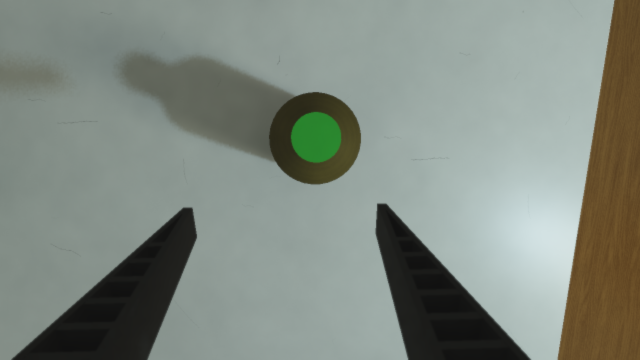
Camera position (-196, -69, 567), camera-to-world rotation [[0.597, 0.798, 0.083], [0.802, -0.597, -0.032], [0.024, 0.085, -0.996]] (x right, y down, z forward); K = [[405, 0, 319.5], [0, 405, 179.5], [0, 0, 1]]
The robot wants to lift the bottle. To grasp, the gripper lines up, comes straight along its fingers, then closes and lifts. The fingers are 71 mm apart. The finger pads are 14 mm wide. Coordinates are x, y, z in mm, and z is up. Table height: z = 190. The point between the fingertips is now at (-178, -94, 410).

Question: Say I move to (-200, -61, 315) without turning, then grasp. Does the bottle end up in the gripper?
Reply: Yes.

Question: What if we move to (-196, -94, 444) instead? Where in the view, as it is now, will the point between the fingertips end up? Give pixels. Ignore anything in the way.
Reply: (243, 194)

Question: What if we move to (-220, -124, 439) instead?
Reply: (124, 190)

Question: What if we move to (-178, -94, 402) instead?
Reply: (287, 216)

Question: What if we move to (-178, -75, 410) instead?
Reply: (324, 191)
